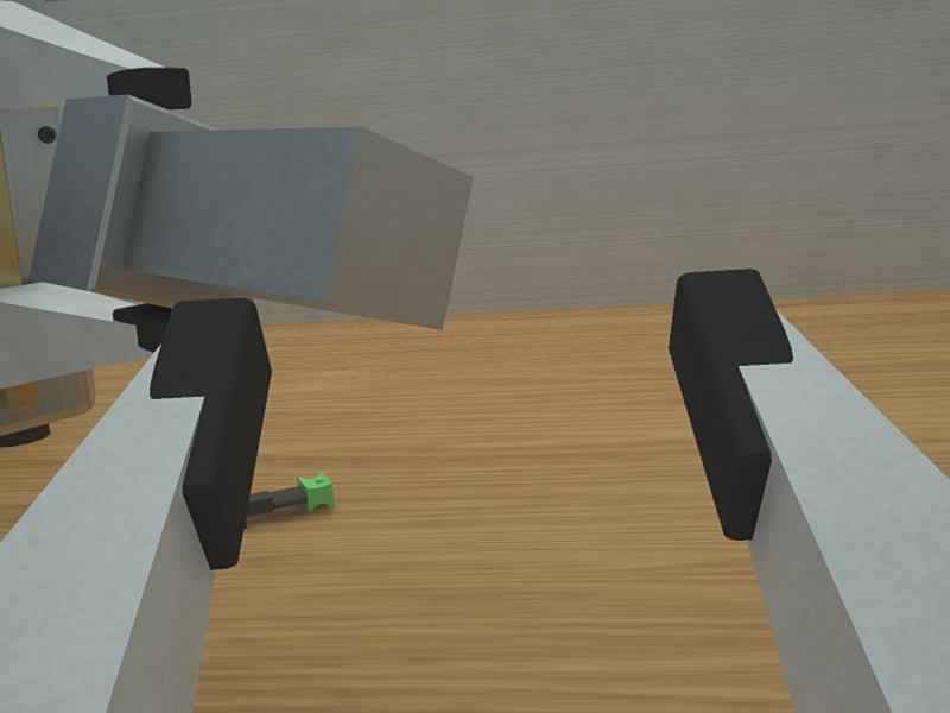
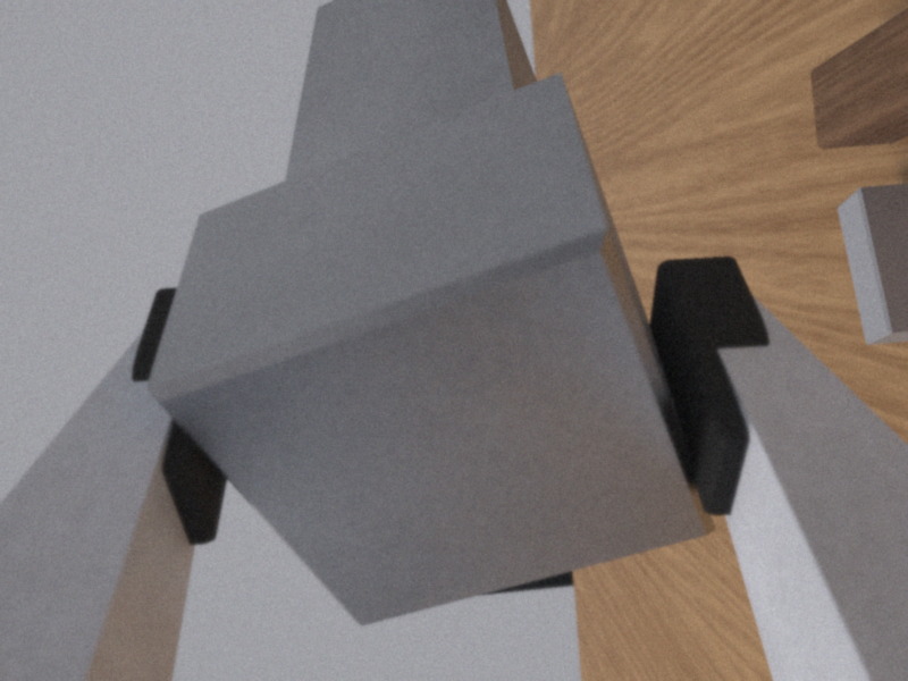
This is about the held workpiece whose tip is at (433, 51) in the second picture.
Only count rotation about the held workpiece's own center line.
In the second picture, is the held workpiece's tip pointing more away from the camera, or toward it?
Away

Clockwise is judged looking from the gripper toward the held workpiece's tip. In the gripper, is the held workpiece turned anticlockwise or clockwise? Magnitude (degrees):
19.9° anticlockwise
